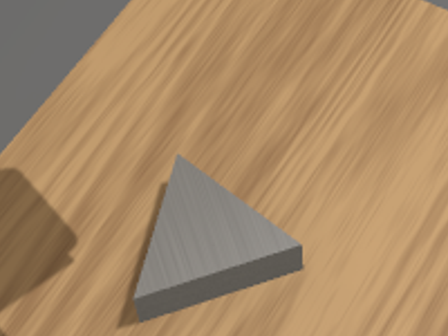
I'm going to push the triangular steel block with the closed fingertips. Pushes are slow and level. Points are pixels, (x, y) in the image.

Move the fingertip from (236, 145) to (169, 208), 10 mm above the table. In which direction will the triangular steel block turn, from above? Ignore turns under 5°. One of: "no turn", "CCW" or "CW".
CCW
